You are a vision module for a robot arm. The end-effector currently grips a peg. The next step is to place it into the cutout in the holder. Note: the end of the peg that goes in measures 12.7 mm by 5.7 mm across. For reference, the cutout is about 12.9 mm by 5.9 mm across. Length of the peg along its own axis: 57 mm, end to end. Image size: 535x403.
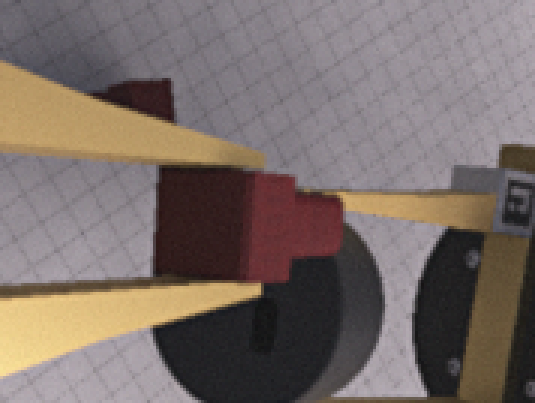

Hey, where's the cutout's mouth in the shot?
[263, 325]
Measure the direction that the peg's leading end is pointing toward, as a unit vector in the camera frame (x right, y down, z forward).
[0.42, -0.08, 0.91]
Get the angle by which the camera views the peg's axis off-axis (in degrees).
22
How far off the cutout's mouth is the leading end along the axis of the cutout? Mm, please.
9 mm
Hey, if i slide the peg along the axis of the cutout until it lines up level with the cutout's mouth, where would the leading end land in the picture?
[347, 226]
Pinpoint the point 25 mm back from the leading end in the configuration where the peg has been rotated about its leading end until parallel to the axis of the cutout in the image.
[278, 217]
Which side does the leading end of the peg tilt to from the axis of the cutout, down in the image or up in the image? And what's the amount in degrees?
3 degrees up
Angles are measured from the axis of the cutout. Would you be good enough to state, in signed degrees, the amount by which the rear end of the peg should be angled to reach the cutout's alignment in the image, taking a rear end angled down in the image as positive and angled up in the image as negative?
-3°
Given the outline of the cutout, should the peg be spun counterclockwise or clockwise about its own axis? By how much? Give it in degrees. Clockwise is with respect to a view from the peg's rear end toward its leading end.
3 degrees clockwise
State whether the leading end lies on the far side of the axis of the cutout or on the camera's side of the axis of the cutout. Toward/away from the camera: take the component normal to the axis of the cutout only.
camera's side
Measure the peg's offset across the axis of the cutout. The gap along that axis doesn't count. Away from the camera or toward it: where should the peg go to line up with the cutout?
Away from it
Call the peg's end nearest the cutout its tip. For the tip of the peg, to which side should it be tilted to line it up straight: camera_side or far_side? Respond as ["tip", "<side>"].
["tip", "camera_side"]
